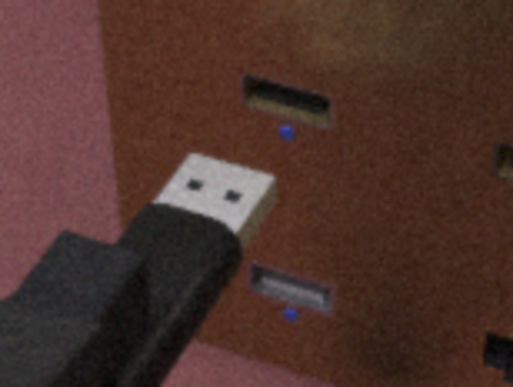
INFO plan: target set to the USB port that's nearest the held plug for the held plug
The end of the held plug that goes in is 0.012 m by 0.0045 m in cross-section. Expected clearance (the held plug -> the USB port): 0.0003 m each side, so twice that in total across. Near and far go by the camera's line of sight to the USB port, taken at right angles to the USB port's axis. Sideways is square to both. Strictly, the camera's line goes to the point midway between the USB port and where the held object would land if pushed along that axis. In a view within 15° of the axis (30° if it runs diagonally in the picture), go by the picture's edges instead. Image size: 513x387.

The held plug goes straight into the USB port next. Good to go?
Yes. It's lined up and straight, so guide it straight in.
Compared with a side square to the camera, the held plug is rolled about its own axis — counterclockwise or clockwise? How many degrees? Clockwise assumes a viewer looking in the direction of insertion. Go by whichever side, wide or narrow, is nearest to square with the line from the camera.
counterclockwise, 28 degrees
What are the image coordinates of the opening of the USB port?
(287, 101)
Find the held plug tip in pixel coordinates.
(234, 176)
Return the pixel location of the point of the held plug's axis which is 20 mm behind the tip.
(162, 277)
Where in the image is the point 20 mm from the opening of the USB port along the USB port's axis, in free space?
(221, 193)
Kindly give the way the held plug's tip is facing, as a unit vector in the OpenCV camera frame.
[0.41, -0.65, 0.64]
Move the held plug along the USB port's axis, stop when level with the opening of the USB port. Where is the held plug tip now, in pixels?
(287, 101)
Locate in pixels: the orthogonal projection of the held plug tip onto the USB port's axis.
(233, 176)
